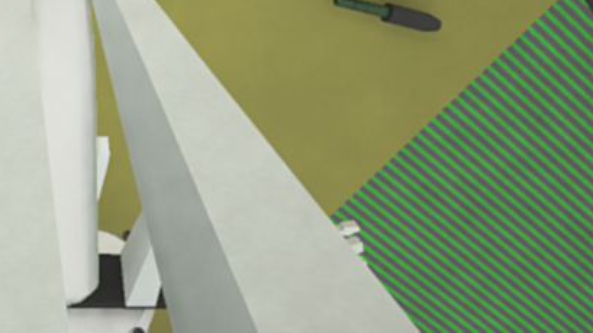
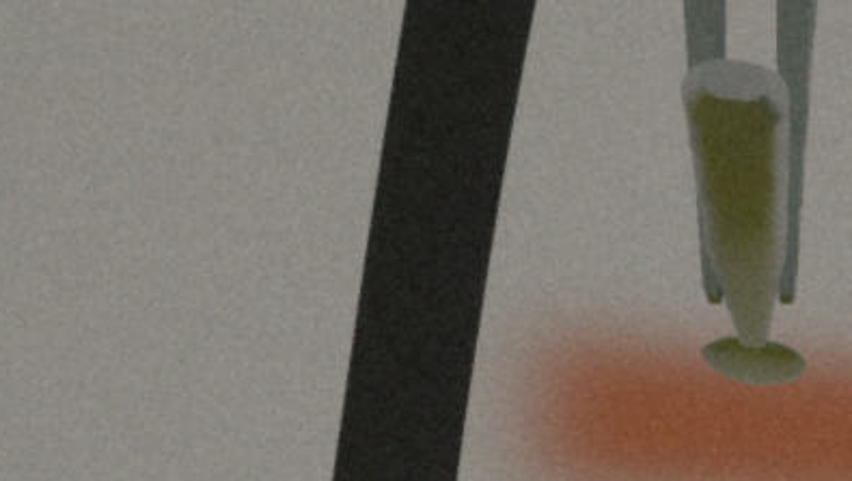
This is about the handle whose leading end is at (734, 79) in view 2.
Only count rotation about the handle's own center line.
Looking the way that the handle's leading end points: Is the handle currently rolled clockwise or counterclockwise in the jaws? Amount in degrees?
Counterclockwise, 5.8°
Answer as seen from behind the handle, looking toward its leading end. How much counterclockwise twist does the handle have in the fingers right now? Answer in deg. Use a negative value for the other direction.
+5.8
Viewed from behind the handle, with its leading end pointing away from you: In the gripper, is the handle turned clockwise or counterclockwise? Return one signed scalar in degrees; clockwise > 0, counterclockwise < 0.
-5.8
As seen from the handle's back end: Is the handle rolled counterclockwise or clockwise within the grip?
Counterclockwise
